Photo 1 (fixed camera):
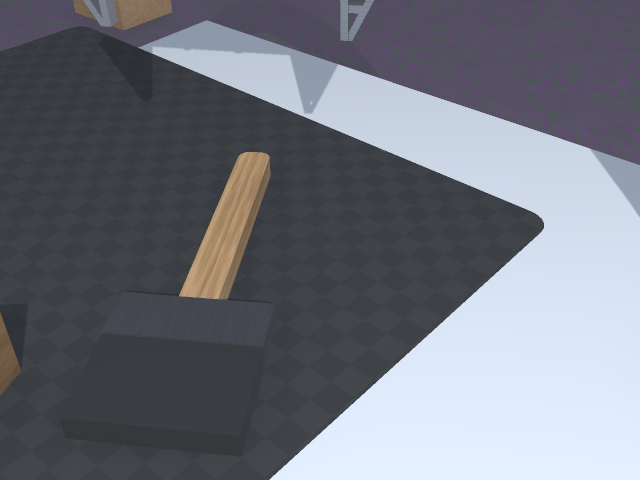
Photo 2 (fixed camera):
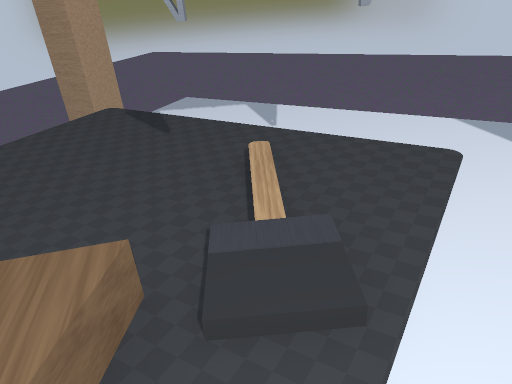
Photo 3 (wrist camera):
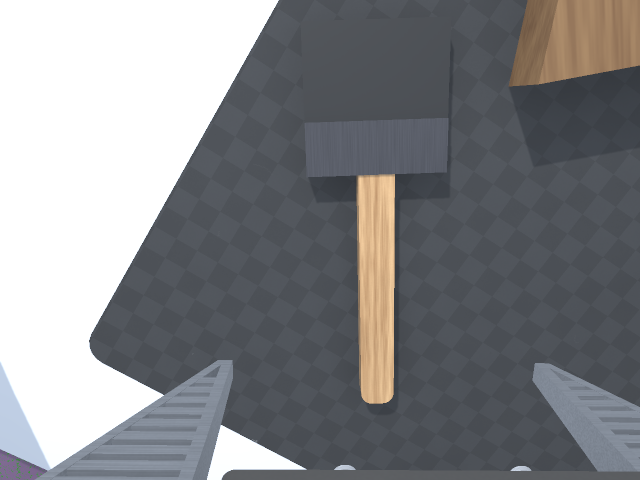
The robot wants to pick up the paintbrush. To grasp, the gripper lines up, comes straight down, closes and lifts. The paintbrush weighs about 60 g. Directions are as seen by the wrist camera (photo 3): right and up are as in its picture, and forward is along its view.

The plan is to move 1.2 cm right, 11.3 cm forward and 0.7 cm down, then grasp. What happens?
It's held firmly, and lifts cleanly.

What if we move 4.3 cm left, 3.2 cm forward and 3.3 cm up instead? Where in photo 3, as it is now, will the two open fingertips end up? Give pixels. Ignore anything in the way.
(134, 259) and (386, 263)

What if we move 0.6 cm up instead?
(232, 349) and (533, 353)
